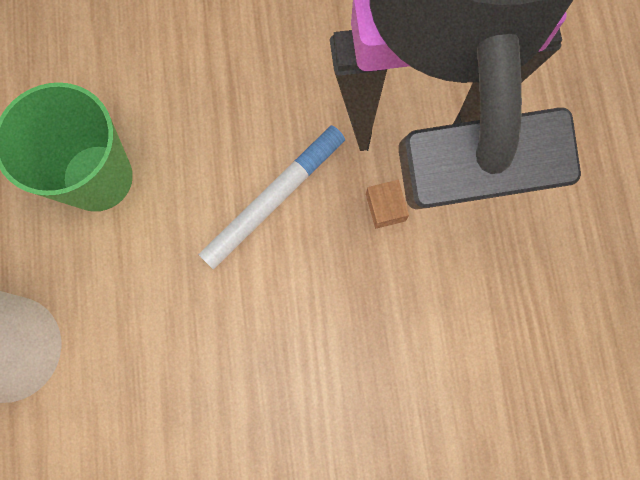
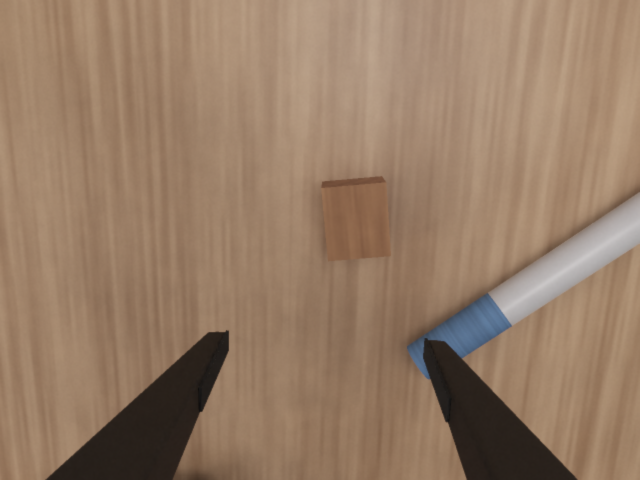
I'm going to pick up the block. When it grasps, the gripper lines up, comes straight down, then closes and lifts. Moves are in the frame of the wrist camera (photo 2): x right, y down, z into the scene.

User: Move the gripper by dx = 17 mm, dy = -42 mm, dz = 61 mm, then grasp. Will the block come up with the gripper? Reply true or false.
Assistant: true

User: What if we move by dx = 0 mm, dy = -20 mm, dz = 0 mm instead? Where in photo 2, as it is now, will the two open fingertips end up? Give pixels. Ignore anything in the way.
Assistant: (229, 268) and (423, 275)

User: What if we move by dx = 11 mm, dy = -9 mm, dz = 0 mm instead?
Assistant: (267, 306) and (462, 313)

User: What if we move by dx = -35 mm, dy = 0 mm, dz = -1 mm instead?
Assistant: (97, 341) and (292, 348)

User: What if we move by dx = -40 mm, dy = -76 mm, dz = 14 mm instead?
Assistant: (103, 79) and (280, 84)

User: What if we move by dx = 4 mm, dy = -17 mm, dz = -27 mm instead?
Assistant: (227, 287) and (465, 296)

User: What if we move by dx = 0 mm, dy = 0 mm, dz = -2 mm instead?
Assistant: (227, 341) and (424, 349)
